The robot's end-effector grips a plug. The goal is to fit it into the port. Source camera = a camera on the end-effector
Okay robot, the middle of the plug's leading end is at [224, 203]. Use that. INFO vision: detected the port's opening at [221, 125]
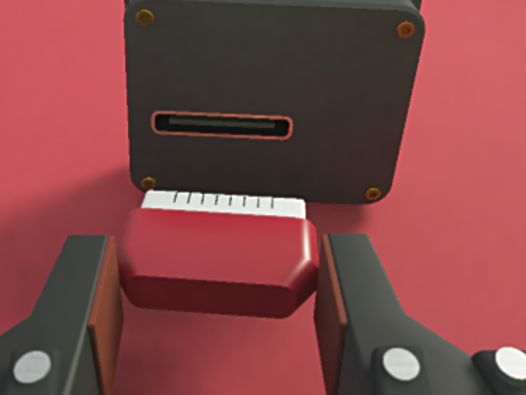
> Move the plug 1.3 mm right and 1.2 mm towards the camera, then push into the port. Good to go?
No. That move goes the wrong way. Swing the plug's tail end 4° right and 3° away from the camera, pivoting on its leading end. Roll it 2° clockwise, as seen from its tail end. Move the plug 1.3 mm left and 1.2 mm towards the camera. Then guide it straight in.
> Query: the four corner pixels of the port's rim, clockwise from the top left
[154, 113], [290, 119], [288, 137], [154, 131]
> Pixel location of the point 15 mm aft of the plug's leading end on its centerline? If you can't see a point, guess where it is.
[217, 251]
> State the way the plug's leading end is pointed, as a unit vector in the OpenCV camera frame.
[0.10, -0.42, 0.90]
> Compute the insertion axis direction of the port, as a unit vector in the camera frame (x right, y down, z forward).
[0.02, -0.46, 0.89]
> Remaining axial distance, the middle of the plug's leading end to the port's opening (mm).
29.3 mm
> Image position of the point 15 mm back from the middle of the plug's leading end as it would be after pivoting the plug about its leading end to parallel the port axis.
[222, 254]
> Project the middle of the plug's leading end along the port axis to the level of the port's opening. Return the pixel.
[226, 129]
